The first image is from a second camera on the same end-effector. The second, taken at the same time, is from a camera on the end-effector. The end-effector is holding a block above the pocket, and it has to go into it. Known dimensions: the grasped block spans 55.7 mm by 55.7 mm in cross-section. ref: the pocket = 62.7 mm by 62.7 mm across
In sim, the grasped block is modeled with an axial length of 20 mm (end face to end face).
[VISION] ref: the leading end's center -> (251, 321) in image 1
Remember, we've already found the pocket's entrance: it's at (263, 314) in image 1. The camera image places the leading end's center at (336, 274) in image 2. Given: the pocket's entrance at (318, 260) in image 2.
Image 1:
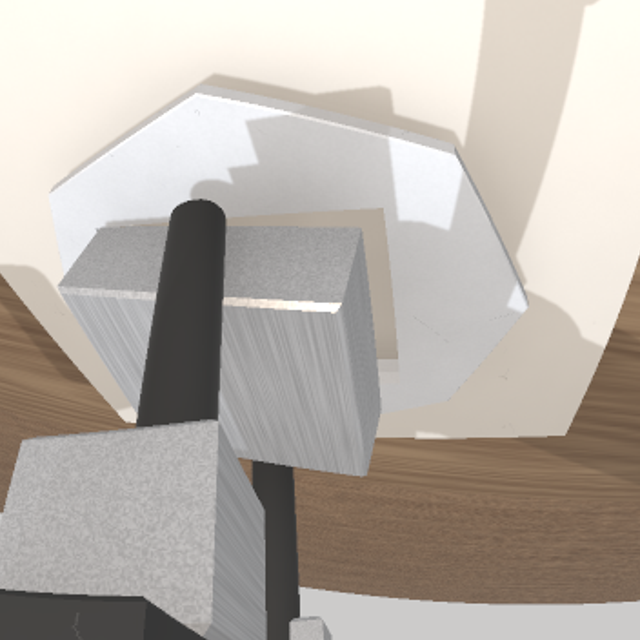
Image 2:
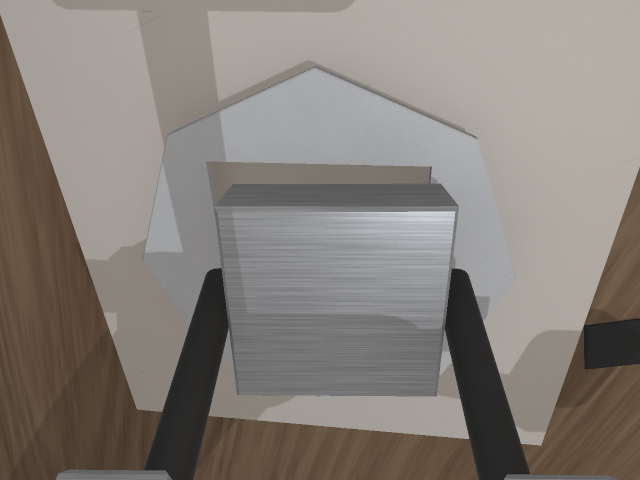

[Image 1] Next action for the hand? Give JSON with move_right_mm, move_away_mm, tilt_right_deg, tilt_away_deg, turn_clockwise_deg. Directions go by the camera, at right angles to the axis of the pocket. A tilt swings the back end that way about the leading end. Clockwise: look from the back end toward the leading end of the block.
{"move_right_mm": 2.2, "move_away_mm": 5.8, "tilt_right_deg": 7, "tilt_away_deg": 3, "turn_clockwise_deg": 0}

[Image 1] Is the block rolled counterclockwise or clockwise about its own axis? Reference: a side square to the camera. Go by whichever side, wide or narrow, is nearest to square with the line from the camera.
counterclockwise
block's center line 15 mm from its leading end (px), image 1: (230, 374)
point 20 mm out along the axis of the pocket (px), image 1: (247, 386)
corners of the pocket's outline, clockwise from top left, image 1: (95, 228), (383, 208), (399, 383), (188, 378)
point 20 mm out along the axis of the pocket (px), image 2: (308, 299)
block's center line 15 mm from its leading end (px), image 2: (336, 301)
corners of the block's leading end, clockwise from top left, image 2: (237, 186), (436, 186), (421, 349), (253, 348)
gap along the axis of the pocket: 6.9 mm
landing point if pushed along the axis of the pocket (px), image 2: (338, 262)
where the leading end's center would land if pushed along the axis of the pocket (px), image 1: (257, 298)
